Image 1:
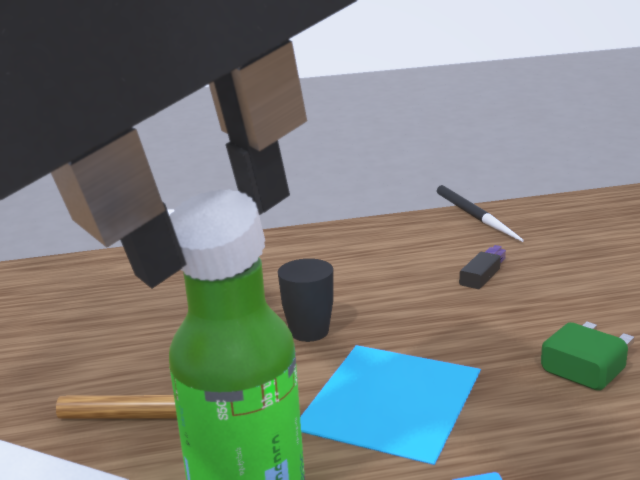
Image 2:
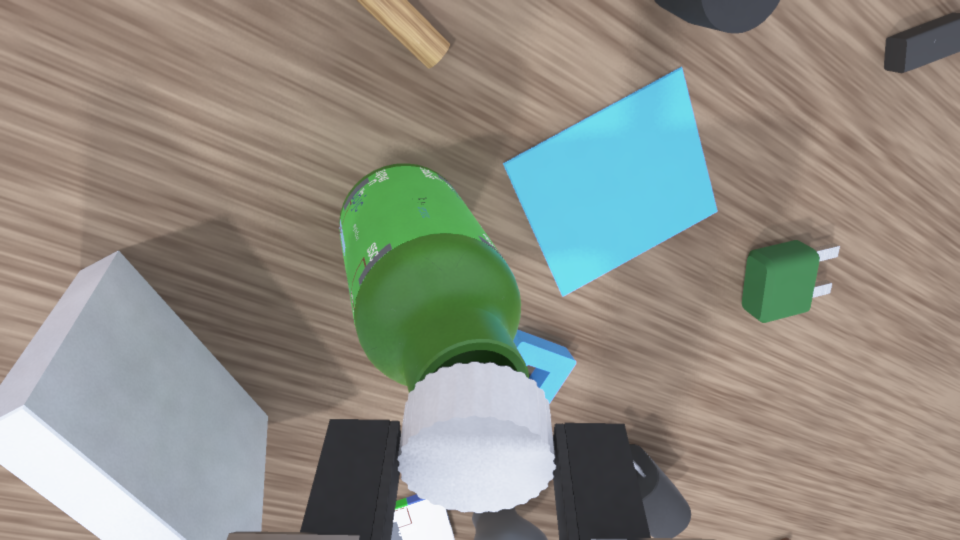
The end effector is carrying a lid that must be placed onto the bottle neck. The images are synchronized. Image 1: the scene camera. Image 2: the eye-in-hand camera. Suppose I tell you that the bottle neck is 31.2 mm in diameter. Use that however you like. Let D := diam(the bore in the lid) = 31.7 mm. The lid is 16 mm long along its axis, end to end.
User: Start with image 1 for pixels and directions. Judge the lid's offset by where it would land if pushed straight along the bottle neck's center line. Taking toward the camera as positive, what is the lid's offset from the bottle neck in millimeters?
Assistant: 1 mm
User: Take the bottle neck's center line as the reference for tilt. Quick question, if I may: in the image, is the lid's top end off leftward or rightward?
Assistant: It is off 8° leftward.
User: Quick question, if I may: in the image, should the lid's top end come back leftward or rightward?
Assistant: It should come back 8° rightward.
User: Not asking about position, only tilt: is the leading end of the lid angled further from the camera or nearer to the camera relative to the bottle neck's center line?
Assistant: further
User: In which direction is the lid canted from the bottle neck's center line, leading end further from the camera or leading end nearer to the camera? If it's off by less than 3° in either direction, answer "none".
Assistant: further
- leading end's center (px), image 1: (220, 248)
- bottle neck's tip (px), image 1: (222, 264)
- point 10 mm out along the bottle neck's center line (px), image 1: (219, 241)
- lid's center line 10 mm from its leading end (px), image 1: (214, 229)
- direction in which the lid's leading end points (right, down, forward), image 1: [0.15, 0.75, 0.65]
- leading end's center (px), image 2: (477, 413)
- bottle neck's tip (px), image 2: (472, 391)
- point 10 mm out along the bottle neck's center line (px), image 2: (482, 417)
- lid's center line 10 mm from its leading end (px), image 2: (476, 447)
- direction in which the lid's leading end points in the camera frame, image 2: [0.01, -0.59, 0.81]
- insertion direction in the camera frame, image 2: [-0.26, -0.44, 0.86]
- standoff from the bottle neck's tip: 7 mm
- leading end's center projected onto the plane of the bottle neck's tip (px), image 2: (470, 395)
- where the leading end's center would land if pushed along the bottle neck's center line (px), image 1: (222, 265)
